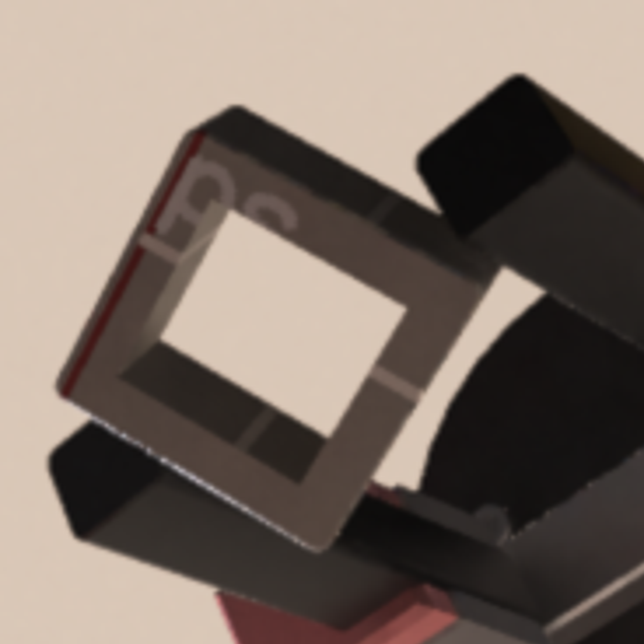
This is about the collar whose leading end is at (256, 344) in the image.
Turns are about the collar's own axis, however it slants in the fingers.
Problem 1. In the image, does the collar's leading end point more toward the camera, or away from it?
toward
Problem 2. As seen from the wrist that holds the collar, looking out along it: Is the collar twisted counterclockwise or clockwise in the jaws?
clockwise
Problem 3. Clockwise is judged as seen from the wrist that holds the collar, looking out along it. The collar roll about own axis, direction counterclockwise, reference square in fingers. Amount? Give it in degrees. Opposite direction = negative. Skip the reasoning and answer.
-21
